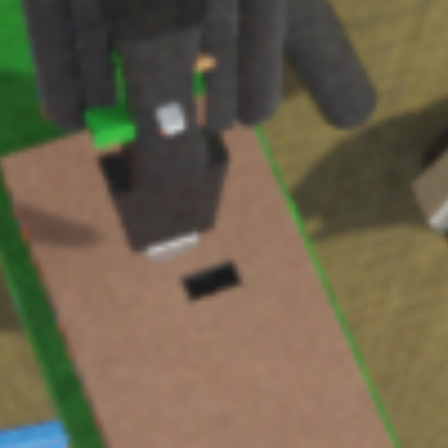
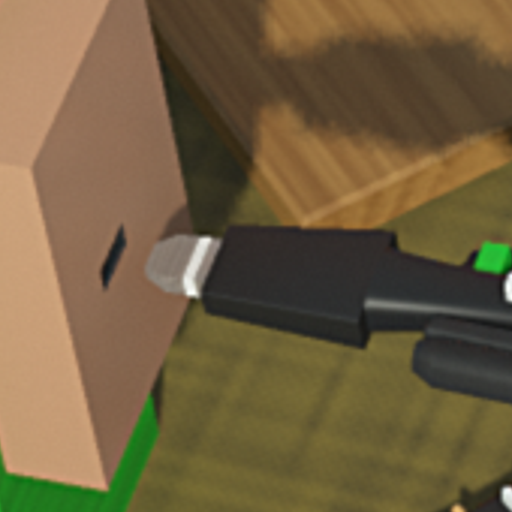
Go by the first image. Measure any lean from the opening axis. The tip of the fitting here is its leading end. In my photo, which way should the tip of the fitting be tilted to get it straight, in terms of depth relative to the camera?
Toward the camera
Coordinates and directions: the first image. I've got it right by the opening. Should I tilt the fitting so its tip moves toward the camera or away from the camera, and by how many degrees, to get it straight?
Tip toward the camera, 3°
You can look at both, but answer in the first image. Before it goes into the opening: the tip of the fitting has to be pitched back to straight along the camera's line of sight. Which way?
Toward the lens
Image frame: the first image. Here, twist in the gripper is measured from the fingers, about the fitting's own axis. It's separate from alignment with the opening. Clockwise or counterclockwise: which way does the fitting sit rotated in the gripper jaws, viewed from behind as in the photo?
Counterclockwise
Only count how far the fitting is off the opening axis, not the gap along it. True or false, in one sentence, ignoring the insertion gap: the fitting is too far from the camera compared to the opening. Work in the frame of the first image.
True, it is too far from the camera.
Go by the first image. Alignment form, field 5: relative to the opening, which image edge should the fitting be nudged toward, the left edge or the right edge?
Right edge
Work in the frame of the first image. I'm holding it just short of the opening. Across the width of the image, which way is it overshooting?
To the left.
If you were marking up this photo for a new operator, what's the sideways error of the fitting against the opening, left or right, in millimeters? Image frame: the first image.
Left, 3.9 mm
